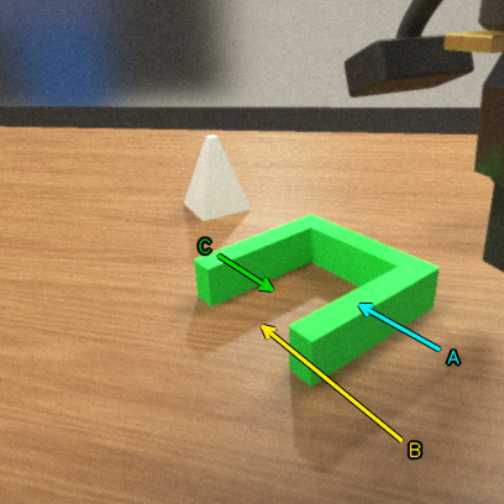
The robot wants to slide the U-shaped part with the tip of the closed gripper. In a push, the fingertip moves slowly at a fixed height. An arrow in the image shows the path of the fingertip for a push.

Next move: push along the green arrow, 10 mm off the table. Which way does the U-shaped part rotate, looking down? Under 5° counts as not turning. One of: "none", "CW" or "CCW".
CCW
